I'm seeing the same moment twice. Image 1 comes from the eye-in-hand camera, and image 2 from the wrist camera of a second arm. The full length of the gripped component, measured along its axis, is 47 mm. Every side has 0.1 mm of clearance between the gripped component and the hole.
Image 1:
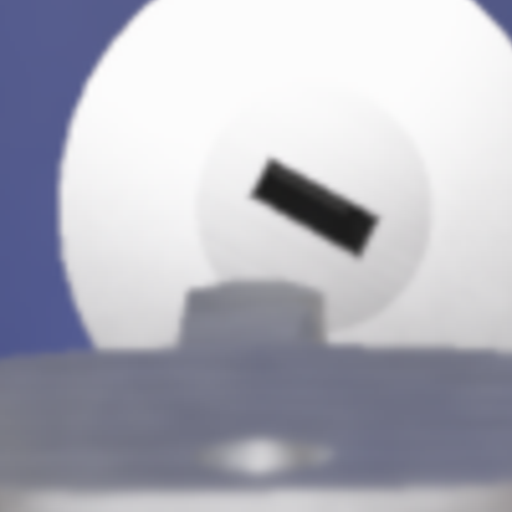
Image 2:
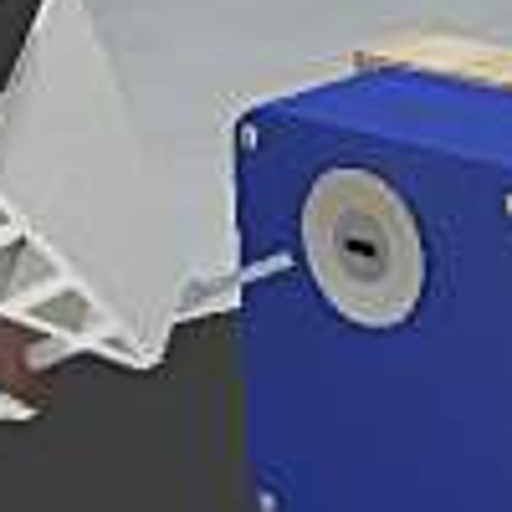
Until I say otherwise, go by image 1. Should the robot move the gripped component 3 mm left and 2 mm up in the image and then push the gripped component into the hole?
Not yet. That move goes the wrong way. Twist the gripped component 29° clockwise, as seen from its back end. Move the gripped component 3 mm right and 2 mm up in the image. Then guide it straight in.
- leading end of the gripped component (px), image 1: (259, 304)
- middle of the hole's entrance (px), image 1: (314, 206)
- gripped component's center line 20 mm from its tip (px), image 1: (260, 381)
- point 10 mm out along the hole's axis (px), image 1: (318, 228)
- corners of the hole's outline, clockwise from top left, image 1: (268, 153), (381, 216), (360, 260), (246, 196)
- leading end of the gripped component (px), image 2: (286, 260)
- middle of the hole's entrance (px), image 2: (361, 247)
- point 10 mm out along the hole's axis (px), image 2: (318, 264)
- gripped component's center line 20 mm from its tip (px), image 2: (191, 296)
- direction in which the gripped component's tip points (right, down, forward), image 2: [0.82, -0.29, 0.49]
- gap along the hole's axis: 19 mm
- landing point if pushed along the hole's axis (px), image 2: (367, 229)
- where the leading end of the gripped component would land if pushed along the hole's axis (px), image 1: (258, 253)
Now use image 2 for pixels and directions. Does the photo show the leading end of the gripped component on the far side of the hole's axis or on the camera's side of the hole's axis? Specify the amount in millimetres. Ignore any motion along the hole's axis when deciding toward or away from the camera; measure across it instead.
3 mm to the camera's side
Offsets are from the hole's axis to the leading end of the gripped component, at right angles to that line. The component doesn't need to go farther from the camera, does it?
Yes, it does.
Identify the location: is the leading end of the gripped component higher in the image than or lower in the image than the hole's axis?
higher
